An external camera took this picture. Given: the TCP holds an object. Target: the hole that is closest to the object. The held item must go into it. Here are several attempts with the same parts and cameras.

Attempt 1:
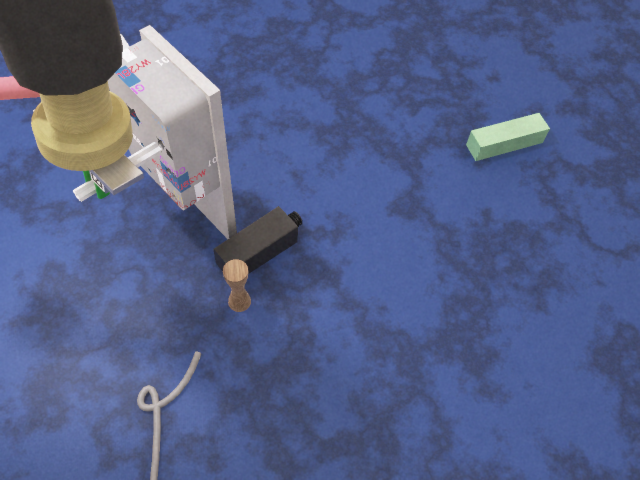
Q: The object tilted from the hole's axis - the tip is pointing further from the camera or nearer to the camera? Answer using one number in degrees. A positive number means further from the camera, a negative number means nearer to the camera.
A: -1

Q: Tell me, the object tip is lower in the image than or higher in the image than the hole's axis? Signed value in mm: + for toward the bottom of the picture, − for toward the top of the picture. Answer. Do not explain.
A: 1.1
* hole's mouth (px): (161, 143)
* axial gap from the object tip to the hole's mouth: 2.9 mm

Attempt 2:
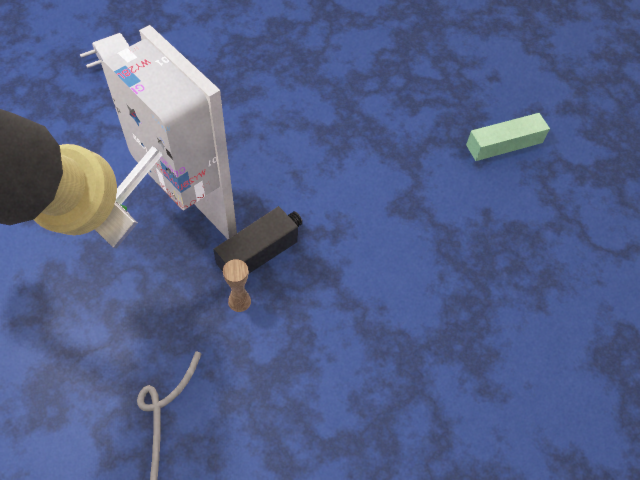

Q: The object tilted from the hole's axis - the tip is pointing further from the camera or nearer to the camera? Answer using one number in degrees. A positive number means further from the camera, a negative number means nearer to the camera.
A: -21

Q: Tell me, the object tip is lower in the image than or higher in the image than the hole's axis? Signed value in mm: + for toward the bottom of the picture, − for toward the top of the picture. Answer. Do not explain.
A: 3.2

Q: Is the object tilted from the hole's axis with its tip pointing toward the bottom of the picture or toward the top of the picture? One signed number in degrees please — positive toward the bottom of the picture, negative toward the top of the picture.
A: -18
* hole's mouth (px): (161, 143)
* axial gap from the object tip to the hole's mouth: 2.0 mm
